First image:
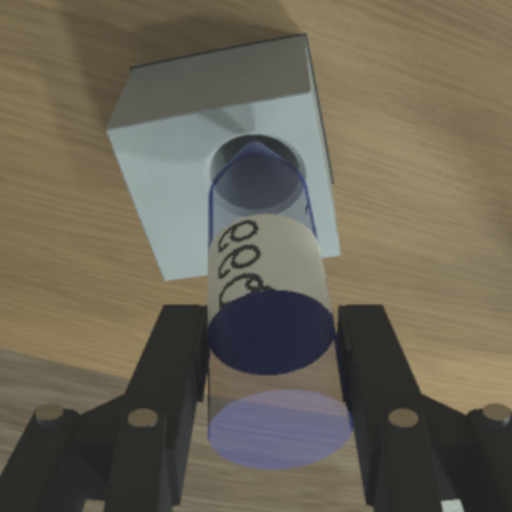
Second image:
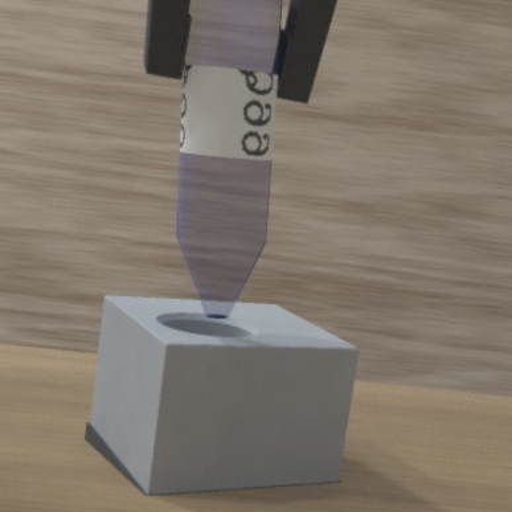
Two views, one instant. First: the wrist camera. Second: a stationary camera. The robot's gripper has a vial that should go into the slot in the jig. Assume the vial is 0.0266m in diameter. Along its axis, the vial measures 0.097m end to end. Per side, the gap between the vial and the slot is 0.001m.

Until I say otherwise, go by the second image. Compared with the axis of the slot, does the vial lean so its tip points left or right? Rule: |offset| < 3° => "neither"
right
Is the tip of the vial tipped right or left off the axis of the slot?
right
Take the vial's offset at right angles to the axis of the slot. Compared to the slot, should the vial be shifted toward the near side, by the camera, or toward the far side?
Toward the far side, 12.7 mm.
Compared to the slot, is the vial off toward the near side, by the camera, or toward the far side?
Toward the near side, 12.7 mm.
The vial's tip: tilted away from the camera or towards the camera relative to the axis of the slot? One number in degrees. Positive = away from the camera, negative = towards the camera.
0
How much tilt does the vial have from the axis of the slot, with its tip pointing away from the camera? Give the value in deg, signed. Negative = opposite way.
0
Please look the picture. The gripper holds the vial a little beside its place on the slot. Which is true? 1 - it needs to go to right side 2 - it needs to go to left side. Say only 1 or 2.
2
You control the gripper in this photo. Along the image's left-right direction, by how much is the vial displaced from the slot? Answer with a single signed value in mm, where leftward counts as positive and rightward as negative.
-2.3 mm
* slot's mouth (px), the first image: (254, 176)
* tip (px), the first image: (254, 150)
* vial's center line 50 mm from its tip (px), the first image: (264, 262)
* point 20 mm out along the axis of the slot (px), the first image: (252, 215)
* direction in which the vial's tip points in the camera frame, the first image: [-0.07, -0.56, 0.83]
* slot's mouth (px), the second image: (208, 324)
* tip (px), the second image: (217, 316)
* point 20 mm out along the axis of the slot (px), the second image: (216, 262)
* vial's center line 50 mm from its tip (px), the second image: (226, 151)
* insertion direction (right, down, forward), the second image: [-0.17, 0.97, 0.17]
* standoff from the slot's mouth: 5.5 mm
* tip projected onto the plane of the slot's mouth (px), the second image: (214, 334)
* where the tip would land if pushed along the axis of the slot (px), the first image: (254, 141)
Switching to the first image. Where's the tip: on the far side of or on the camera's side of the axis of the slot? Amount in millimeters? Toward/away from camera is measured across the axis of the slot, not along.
camera's side, 12.9 mm
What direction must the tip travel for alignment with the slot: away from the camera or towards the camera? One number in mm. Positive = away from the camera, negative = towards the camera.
12.9
